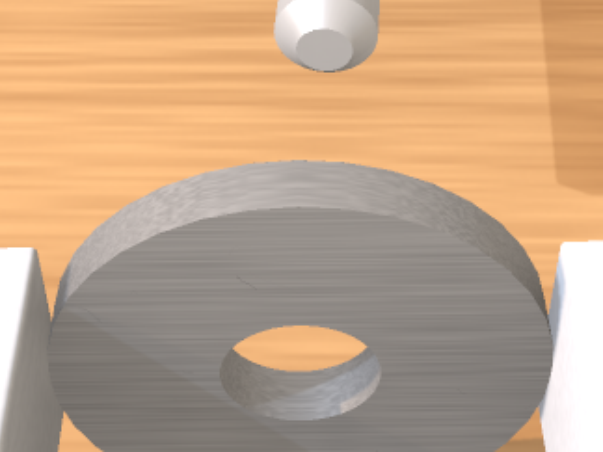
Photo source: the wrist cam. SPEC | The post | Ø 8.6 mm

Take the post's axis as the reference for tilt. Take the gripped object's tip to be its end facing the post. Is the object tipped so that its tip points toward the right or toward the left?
Its tip points toward the left.
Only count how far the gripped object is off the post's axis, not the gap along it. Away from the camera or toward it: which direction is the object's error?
Away from the camera.
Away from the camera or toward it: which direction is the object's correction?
Toward the camera.
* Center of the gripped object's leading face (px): [299, 325]
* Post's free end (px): [324, 50]
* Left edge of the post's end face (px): [296, 47]
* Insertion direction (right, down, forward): [0.09, -0.65, 0.76]
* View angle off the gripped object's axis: 53°
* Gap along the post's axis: 19.7 mm
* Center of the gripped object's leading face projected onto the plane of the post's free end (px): [316, 139]
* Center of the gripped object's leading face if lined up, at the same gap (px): [306, 235]
